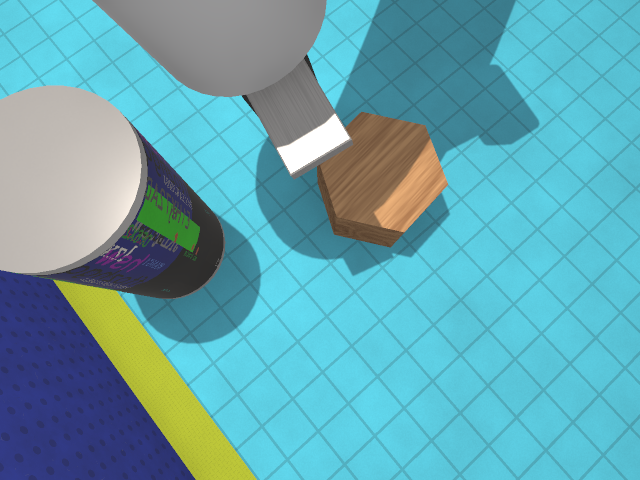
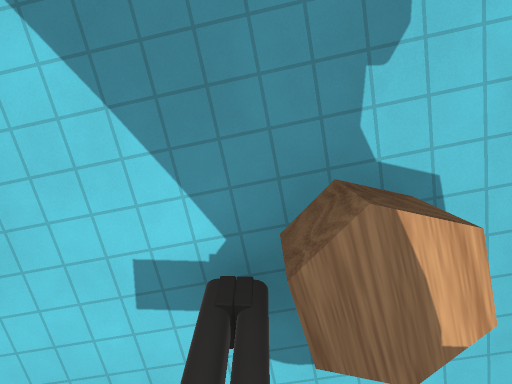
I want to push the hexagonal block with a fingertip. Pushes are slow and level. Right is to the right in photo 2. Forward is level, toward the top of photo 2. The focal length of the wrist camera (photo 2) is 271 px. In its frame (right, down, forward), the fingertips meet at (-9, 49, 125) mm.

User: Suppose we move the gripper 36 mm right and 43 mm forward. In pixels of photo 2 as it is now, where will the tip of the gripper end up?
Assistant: (321, 208)

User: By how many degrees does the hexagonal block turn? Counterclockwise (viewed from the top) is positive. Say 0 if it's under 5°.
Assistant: -30
